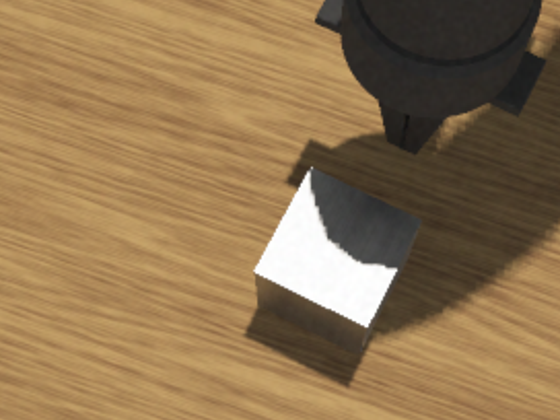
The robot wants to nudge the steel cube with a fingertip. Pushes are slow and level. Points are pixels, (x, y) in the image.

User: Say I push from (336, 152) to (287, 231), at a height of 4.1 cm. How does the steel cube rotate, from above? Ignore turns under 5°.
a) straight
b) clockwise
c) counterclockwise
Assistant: c
